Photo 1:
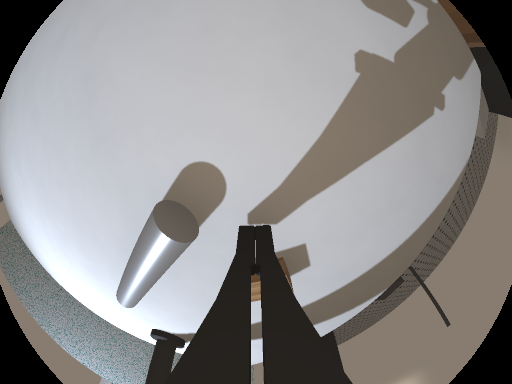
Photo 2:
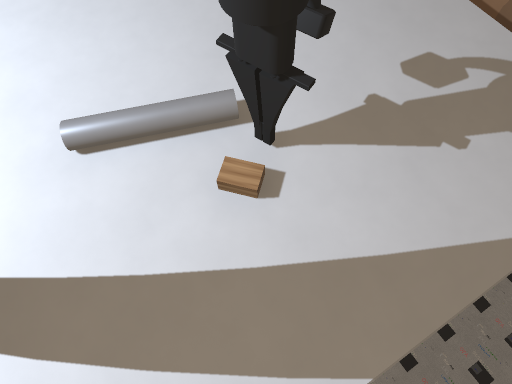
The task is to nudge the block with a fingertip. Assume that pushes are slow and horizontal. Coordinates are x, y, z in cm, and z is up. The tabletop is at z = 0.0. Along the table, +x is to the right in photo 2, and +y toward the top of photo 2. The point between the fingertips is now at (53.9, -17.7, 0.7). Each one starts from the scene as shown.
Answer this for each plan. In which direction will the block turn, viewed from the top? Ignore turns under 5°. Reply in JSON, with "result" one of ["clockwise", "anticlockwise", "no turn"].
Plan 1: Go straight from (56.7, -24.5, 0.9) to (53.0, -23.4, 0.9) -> {"result": "no turn"}
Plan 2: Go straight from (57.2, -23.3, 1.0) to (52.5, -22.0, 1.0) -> {"result": "anticlockwise"}
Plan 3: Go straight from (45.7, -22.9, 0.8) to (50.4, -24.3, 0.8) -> {"result": "anticlockwise"}
